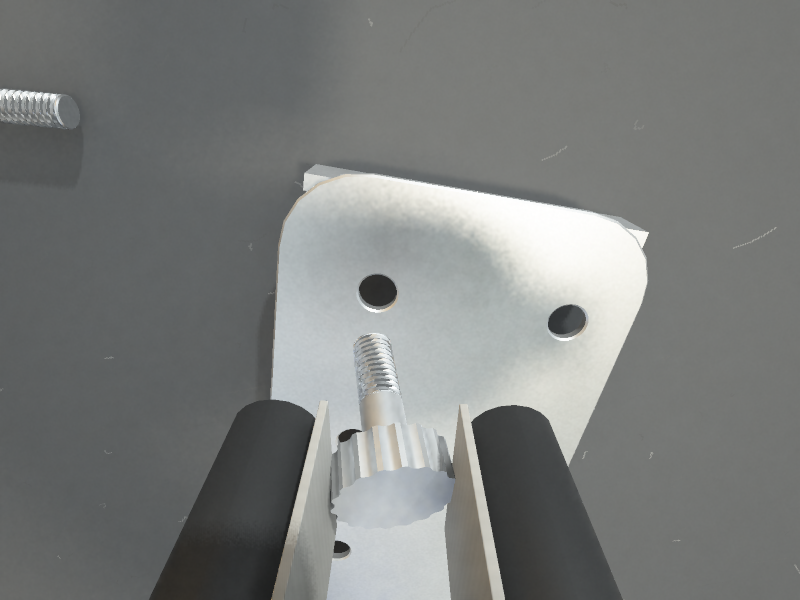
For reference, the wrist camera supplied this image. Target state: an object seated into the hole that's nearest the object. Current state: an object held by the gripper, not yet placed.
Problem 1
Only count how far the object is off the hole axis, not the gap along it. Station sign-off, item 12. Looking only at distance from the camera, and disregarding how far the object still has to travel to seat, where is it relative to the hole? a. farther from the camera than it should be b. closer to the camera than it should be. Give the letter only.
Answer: a
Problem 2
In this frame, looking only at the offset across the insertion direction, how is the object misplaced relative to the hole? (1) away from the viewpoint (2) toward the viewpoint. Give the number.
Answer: 1
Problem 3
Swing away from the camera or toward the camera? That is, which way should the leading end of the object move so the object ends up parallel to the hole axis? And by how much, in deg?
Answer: away, 14.1°
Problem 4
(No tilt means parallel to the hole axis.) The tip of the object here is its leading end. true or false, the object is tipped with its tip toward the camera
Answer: true
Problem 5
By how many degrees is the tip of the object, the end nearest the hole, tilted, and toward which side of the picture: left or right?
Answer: 11.2° to the left
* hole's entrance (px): (377, 293)
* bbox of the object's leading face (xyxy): [353, 331, 390, 357]
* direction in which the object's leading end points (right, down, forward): [-0.16, -0.64, 0.75]
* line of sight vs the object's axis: 46.4°
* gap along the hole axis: 17.9 mm
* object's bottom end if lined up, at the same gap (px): (371, 341)
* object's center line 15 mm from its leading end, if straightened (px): (364, 408)
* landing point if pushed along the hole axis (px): (377, 296)
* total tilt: 17.9°
